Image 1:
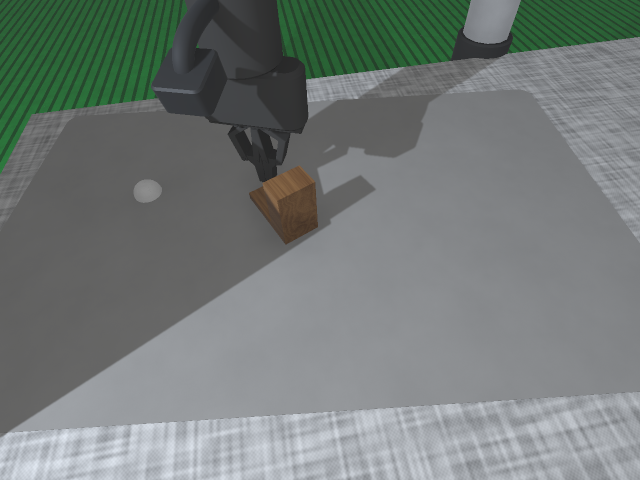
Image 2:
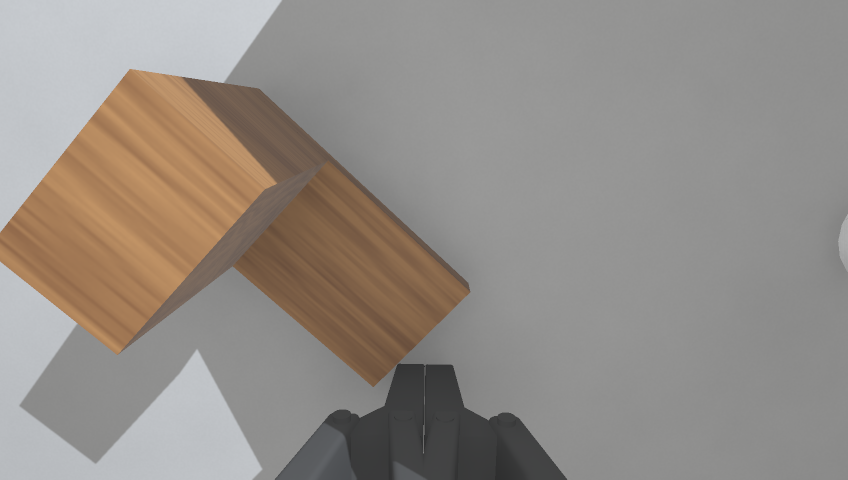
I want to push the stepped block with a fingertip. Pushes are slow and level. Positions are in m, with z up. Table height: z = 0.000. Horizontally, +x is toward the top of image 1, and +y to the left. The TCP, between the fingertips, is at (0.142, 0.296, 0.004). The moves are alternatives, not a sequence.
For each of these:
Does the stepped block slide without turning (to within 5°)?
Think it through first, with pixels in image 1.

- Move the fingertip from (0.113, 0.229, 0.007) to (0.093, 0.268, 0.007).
Center of mass: (288, 205)
Path: (323, 191) to (289, 205)
Looking along the push, its line passes 0.019 m right of the center of mass.
Pushing on the right turns it counterclockwise.
Answer: No

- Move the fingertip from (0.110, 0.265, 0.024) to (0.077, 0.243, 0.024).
Center of mass: (288, 205)
Path: (291, 184) to (310, 205)
Looking along the push, its line passes 0.021 m left of the center of mass.
Pushing on the left turns it clockwise.
Answer: No

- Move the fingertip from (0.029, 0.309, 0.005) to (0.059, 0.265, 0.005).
Center of mass: (288, 205)
Path: (246, 253) to (290, 230)
Looking along the push, its line passes 0.012 m right of the center of mass.
Pushing on the right turns it counterclockwise.
Answer: No

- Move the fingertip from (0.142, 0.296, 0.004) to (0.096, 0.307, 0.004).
Center of mass: (288, 205)
Path: (268, 177) to (255, 206)
Looking along the push, its line passes 0.046 m right of the center of mass.
Pushing on the right turns it counterclockwise.
Answer: No
